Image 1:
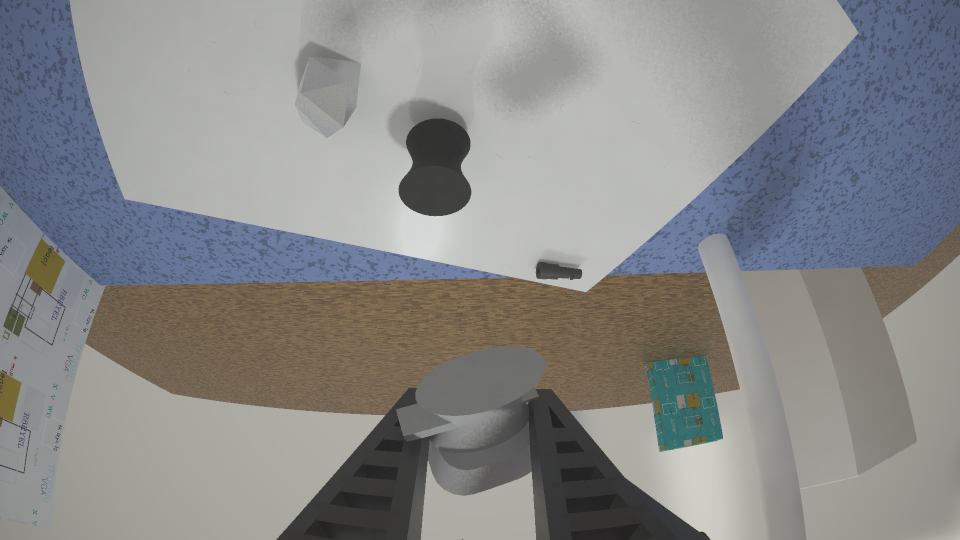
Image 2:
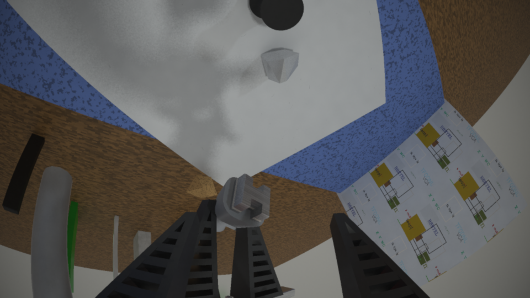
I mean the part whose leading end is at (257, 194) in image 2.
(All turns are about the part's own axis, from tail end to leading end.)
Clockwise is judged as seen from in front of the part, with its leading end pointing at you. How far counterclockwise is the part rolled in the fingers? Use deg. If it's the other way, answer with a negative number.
-19.8
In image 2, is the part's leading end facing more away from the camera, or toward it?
toward
